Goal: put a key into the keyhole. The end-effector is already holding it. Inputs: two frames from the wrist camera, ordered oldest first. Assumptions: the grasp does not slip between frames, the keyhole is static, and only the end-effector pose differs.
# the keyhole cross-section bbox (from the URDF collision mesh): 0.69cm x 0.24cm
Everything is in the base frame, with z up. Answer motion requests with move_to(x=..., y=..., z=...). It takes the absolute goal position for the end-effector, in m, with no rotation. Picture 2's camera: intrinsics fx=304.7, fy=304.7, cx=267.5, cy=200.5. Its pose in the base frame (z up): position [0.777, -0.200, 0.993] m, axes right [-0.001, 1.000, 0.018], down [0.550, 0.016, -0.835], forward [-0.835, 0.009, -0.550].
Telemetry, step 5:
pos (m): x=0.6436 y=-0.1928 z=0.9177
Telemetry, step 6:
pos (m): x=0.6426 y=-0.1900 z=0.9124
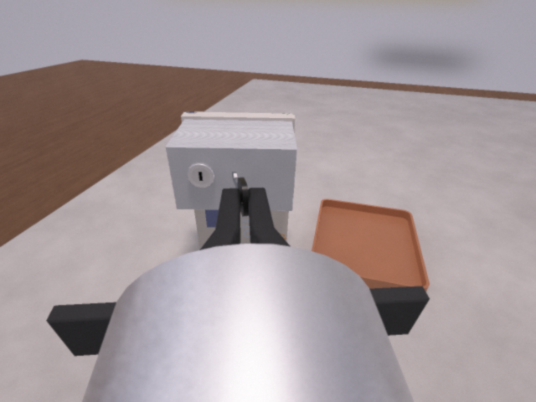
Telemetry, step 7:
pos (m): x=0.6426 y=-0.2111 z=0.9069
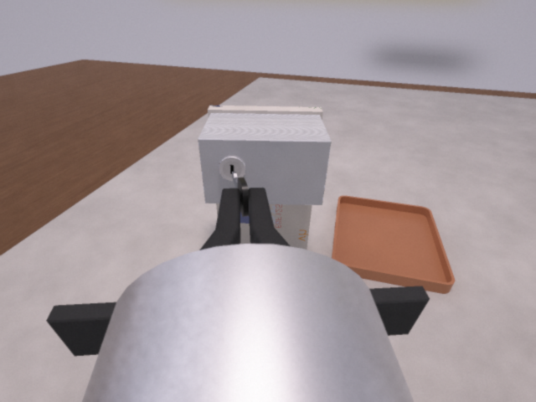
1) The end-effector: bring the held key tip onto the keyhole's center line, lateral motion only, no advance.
move_to(x=0.6426, y=-0.2126, z=0.9057)
